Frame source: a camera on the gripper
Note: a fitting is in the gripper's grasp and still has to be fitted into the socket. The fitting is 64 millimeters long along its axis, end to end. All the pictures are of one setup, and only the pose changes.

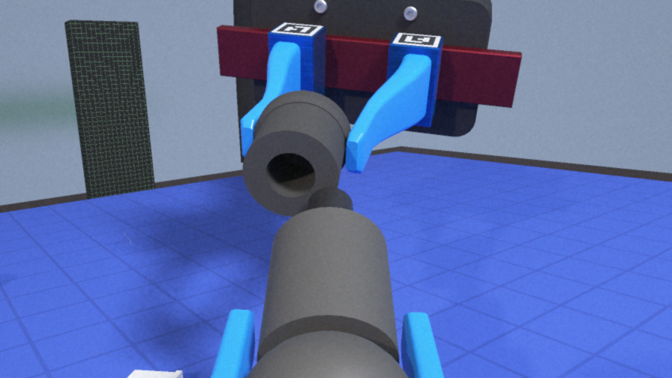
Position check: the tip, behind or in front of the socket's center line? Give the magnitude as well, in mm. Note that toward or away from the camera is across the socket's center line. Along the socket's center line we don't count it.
behind, 4.3 mm
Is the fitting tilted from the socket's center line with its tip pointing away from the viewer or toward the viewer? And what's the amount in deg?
toward, 5 degrees

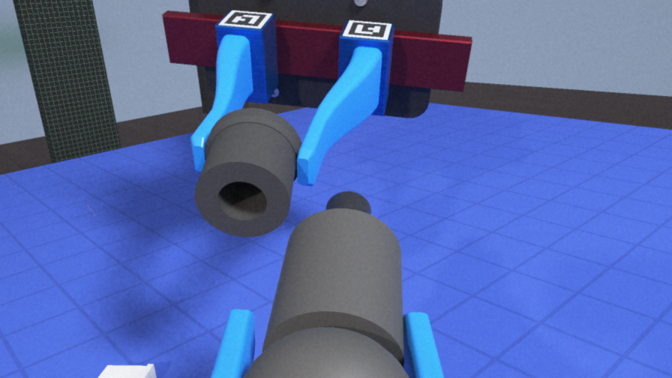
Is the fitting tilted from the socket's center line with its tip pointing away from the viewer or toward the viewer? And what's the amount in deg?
away, 2 degrees

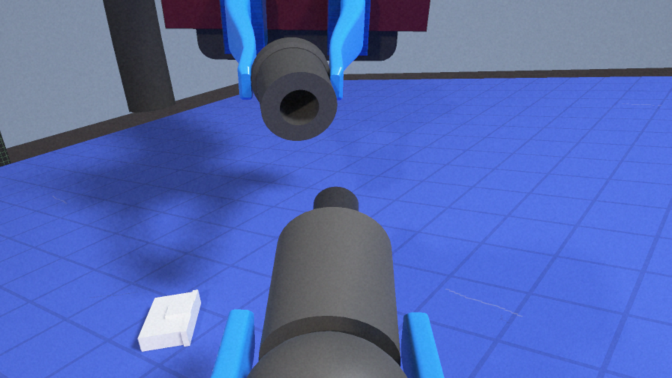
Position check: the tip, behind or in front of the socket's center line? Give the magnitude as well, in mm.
behind, 3.5 mm
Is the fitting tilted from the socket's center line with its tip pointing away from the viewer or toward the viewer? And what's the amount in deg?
away, 3 degrees

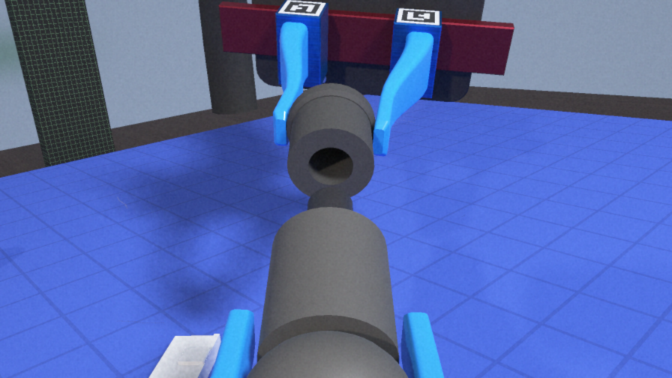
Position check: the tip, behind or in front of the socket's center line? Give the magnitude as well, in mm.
0.0 mm
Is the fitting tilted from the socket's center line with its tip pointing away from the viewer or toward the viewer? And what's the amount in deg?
0 degrees

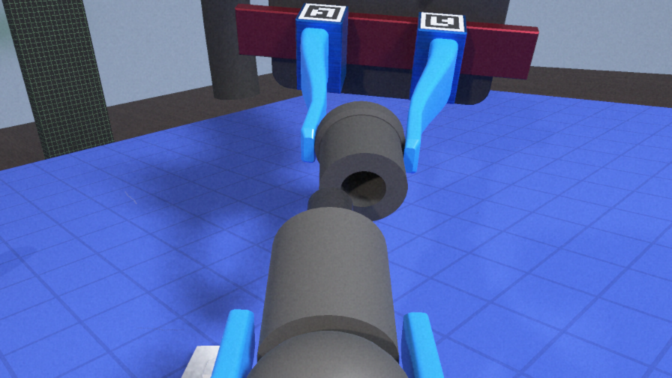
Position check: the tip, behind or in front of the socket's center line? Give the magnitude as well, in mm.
in front, 4.2 mm
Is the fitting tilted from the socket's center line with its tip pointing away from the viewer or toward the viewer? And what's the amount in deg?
away, 2 degrees

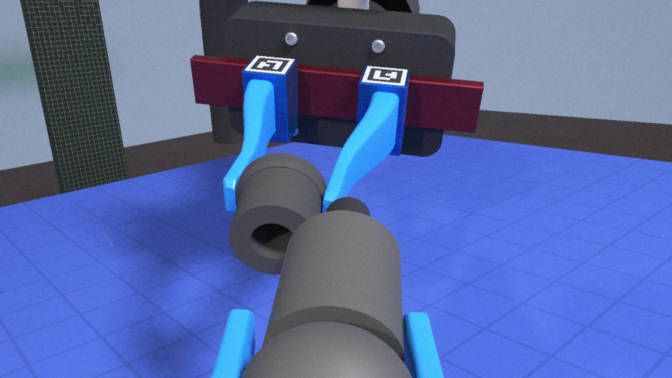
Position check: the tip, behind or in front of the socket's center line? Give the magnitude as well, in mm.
in front, 12.9 mm
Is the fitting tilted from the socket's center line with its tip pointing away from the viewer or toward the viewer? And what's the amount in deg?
away, 2 degrees

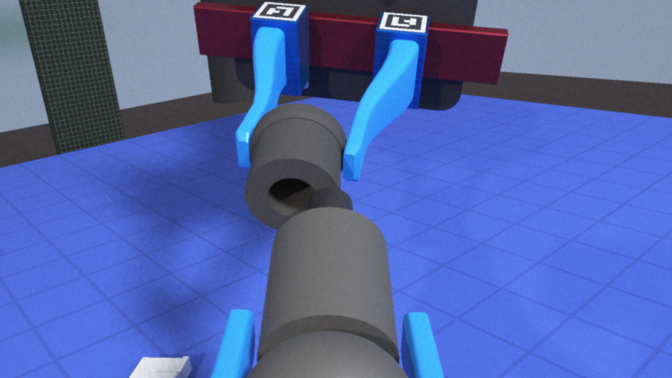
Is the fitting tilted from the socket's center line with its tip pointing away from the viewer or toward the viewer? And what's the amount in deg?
away, 2 degrees

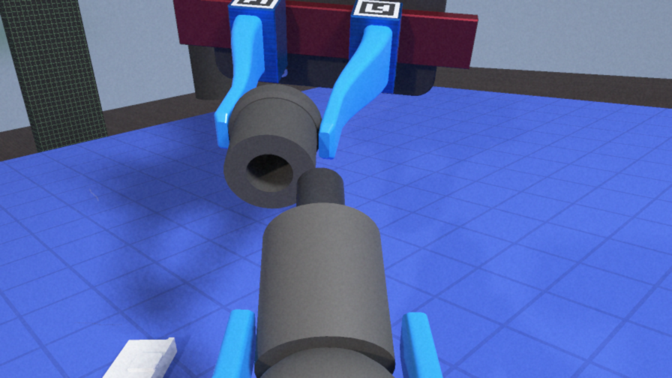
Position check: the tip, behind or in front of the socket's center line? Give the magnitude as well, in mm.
in front, 6.5 mm
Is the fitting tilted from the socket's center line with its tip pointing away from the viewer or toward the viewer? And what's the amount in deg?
toward, 9 degrees
